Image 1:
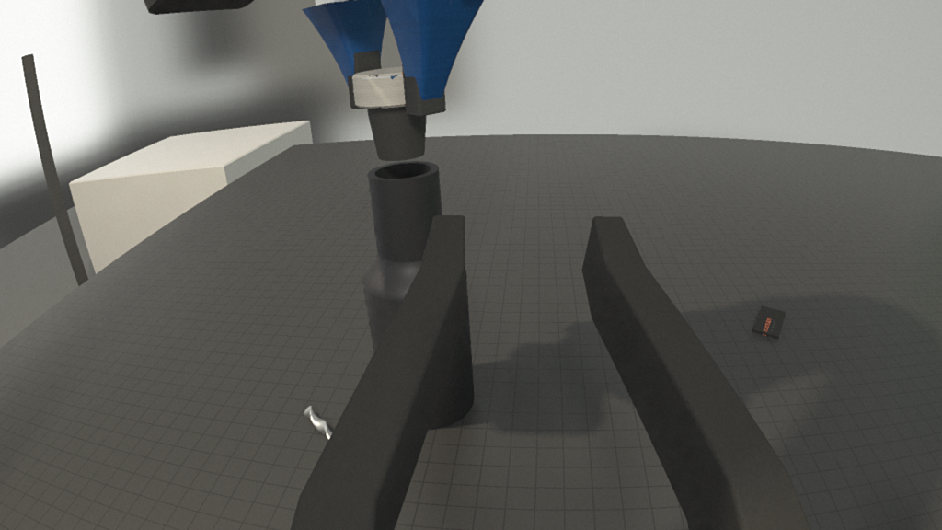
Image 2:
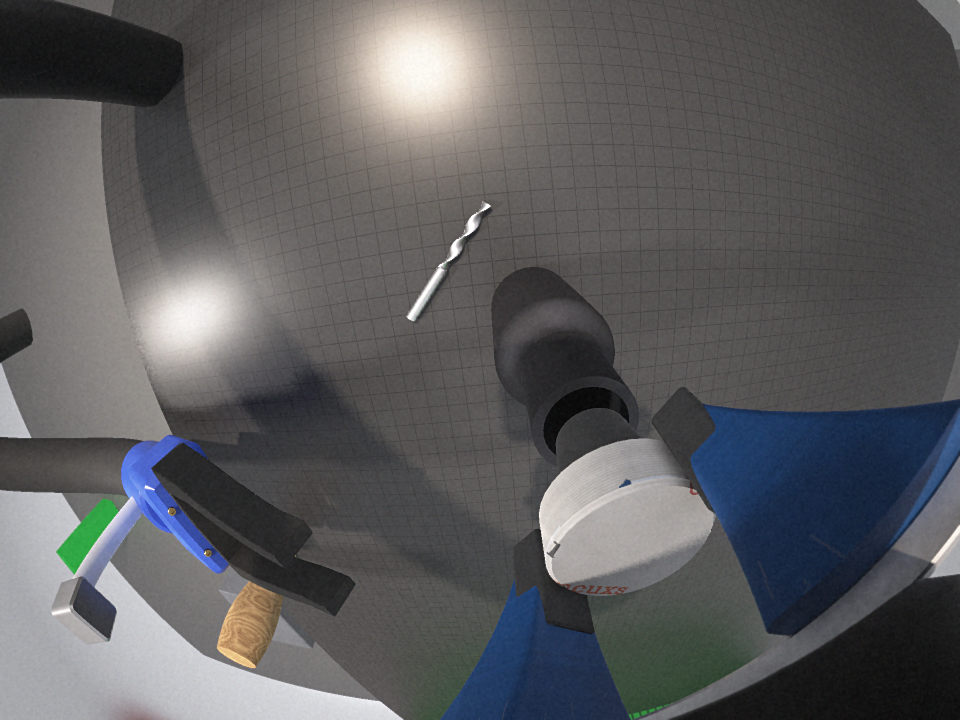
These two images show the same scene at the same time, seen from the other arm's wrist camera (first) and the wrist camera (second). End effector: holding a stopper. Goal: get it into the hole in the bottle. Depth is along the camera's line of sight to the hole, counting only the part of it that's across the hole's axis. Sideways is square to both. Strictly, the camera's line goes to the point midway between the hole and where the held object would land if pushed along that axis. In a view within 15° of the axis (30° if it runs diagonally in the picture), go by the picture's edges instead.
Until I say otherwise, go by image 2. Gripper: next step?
It's lined up and straight, so push it straight in.
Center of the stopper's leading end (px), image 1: (401, 155)
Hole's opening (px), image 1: (403, 170)
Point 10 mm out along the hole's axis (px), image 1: (400, 148)
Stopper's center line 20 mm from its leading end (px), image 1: (397, 109)
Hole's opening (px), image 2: (587, 426)
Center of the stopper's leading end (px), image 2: (593, 440)
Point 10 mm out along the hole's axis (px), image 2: (596, 447)
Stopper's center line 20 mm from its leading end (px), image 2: (614, 491)
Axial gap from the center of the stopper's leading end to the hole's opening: 7 mm
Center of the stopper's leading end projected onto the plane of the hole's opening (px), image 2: (586, 426)
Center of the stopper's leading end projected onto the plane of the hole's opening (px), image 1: (402, 170)

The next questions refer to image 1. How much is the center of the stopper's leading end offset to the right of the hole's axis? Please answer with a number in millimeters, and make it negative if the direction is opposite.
0
